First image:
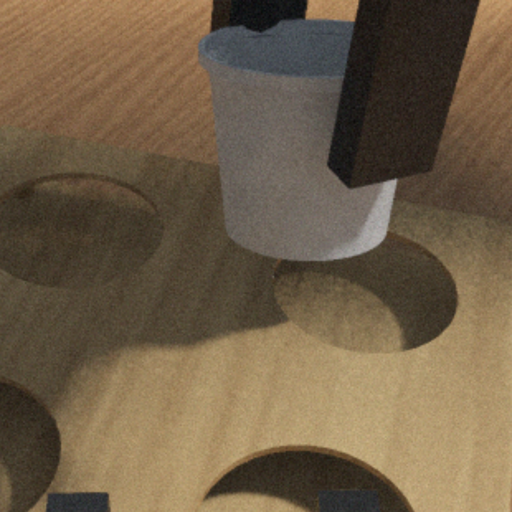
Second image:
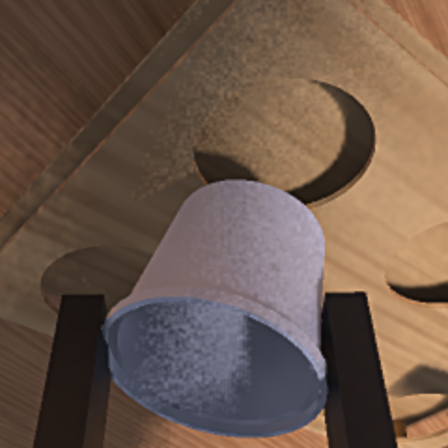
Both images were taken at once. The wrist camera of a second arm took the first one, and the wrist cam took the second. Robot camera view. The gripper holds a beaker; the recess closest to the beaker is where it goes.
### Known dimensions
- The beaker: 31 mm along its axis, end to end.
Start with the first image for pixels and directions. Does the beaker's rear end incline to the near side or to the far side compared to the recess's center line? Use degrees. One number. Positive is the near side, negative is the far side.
-15

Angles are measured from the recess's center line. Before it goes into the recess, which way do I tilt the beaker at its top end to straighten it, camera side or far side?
Camera side

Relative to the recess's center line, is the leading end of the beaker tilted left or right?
right

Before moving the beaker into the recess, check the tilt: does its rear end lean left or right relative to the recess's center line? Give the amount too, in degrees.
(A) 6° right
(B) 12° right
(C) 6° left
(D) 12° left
C
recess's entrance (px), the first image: (365, 286)
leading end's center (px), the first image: (305, 226)
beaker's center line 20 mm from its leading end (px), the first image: (310, 112)
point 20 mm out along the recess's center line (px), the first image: (383, 198)
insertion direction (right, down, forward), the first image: [-0.06, 0.66, 0.75]
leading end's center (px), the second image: (249, 238)
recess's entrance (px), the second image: (284, 152)
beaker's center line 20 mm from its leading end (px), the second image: (225, 321)
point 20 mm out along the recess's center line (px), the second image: (295, 233)
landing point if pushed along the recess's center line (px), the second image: (246, 191)
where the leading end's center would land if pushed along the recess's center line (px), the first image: (298, 277)
